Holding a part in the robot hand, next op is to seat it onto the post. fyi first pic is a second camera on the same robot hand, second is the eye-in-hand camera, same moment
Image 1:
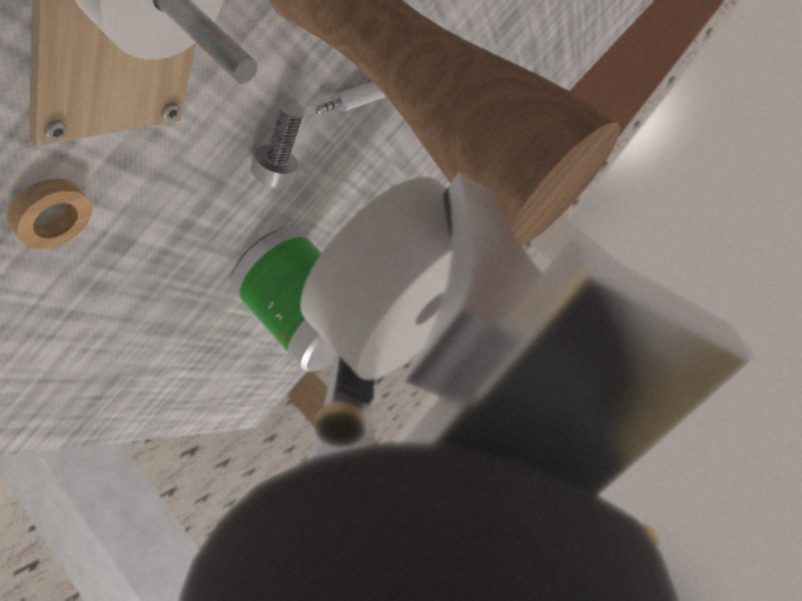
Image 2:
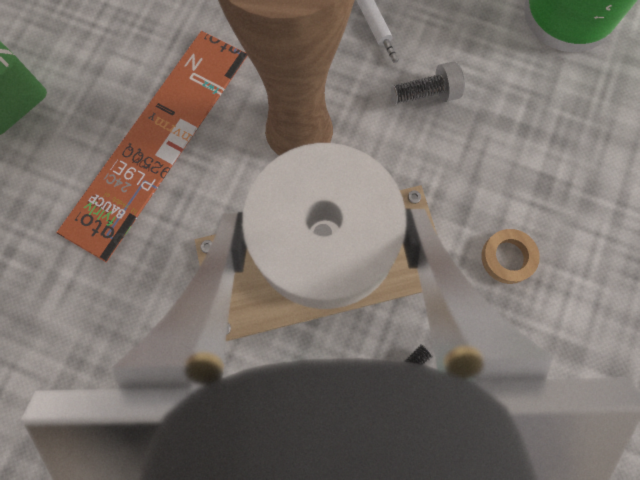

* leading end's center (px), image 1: (374, 253)
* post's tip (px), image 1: (246, 71)
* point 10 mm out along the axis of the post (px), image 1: (270, 94)
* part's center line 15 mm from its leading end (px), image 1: (426, 303)
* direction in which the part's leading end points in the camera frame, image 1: [-0.68, -0.66, 0.32]
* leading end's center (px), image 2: (325, 236)
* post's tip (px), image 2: (322, 232)
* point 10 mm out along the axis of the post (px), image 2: (322, 225)
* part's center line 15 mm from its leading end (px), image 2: (324, 220)
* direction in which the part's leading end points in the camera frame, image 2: [0.03, 0.26, 0.97]
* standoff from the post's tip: 66 mm
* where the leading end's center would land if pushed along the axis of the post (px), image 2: (323, 283)
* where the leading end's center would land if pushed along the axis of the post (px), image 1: (183, 62)
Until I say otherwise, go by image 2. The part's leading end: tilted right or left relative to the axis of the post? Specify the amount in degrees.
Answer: right, 1 deg
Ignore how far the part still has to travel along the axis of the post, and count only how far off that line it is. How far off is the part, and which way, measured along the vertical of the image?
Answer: 20 mm toward the bottom
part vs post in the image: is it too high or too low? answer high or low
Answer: low
